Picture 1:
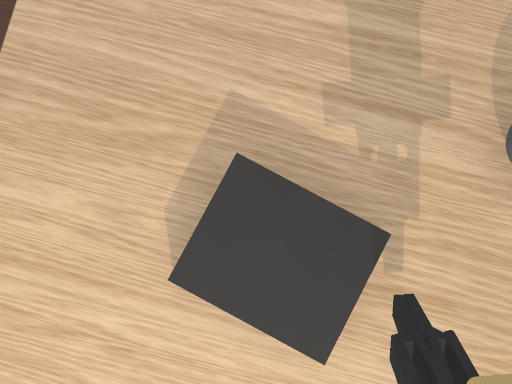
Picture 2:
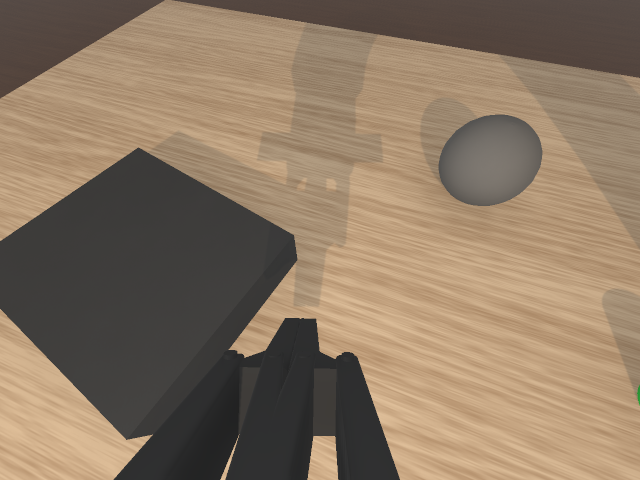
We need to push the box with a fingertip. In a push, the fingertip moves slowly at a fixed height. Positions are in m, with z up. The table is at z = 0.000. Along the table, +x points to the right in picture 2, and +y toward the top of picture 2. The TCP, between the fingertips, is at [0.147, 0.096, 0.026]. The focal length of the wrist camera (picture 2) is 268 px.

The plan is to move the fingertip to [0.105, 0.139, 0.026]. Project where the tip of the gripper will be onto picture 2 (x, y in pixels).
[234, 266]

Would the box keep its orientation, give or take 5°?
No.

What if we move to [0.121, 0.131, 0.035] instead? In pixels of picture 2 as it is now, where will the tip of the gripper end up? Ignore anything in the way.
[255, 271]

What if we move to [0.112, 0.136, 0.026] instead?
[246, 269]

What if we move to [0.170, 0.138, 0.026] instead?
[338, 267]

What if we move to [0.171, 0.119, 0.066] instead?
[348, 267]
